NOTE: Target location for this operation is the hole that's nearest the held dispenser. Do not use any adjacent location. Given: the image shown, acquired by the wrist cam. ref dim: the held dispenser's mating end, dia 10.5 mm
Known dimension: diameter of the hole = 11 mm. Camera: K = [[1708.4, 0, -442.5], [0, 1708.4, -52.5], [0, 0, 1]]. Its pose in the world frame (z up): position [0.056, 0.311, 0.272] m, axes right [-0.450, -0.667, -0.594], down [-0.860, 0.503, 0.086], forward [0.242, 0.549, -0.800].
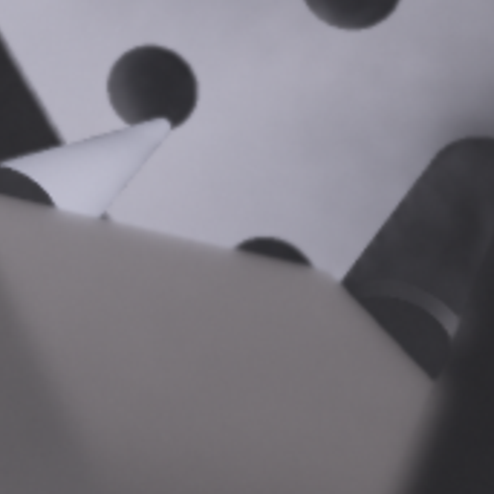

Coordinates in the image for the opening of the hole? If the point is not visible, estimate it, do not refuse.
(152, 89)
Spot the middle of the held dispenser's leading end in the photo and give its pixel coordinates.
(160, 127)
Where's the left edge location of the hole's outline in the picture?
(107, 85)
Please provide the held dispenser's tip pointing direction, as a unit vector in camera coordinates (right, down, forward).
[0.55, -0.08, 0.83]
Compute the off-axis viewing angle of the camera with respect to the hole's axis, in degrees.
16 degrees
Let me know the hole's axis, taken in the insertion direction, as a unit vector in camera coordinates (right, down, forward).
[0.54, -0.05, 0.84]
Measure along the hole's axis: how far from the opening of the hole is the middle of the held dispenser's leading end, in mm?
31 mm
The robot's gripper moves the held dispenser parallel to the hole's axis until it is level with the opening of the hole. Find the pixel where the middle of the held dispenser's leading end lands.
(224, 92)
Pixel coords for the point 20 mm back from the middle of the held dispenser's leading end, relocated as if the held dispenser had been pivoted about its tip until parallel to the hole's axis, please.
(109, 156)
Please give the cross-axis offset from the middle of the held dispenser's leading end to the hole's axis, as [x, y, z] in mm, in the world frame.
[4.4, 7.3, 0.5]
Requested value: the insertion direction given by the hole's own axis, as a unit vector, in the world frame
[0.00, 0.07, -1.00]
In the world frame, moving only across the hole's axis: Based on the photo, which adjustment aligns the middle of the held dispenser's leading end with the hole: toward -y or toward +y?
+y
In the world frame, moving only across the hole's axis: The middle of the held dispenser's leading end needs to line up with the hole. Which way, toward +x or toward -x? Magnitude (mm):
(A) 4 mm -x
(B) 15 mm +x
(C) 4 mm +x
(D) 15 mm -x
C
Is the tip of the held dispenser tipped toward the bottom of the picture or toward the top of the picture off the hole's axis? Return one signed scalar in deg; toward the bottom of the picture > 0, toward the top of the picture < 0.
-2
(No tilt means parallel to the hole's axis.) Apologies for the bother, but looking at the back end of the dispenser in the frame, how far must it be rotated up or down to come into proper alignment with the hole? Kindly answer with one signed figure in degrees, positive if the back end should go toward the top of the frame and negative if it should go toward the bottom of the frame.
+2°
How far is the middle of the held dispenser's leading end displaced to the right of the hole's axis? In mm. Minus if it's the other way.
9
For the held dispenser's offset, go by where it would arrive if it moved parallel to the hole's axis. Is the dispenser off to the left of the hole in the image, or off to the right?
It's off to the right.
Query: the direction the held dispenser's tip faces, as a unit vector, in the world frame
[0.02, 0.05, -1.00]
